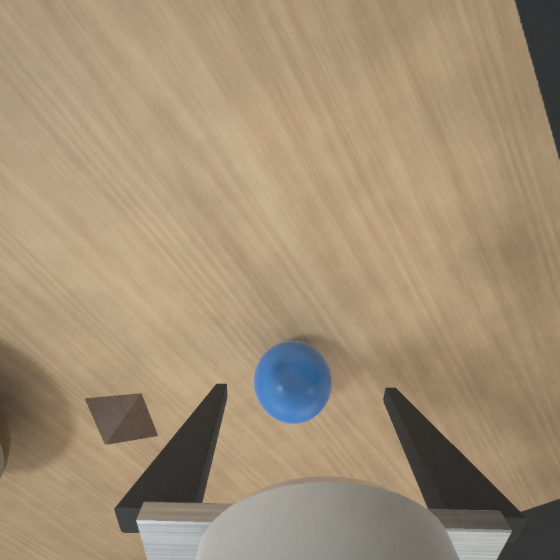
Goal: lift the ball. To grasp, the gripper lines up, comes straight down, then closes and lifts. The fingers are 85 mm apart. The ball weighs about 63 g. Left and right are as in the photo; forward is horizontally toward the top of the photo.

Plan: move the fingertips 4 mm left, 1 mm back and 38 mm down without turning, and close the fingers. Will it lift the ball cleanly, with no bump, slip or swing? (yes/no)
no

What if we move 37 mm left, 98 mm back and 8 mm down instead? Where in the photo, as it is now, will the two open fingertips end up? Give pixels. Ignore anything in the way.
(187, 490) and (308, 493)

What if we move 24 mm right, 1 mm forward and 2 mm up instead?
(270, 391) and (430, 395)

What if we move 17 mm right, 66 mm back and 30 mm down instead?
(264, 431) and (381, 434)

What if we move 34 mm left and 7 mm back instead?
(167, 399) and (321, 402)

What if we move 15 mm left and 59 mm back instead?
(210, 464) and (347, 467)

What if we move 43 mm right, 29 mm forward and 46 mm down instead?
(302, 304) and (432, 307)

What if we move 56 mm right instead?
(330, 390) and (488, 394)

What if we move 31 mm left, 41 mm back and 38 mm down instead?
(198, 395) and (315, 398)
